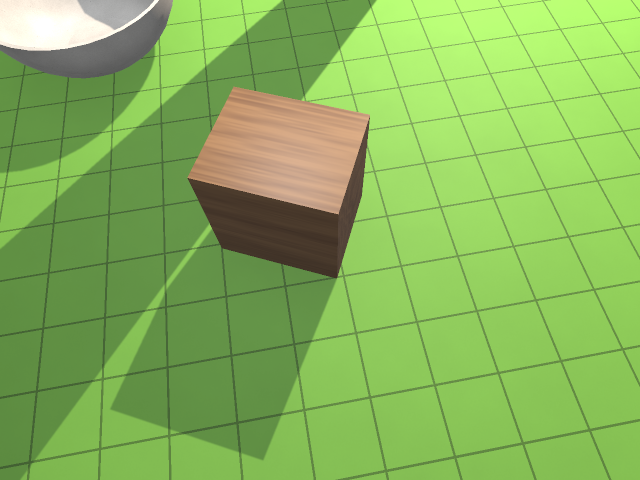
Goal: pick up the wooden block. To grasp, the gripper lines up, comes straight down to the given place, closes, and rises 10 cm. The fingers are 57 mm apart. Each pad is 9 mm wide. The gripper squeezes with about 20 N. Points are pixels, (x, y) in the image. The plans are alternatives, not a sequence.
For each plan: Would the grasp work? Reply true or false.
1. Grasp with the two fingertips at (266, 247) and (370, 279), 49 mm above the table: false
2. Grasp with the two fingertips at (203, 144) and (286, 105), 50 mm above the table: false
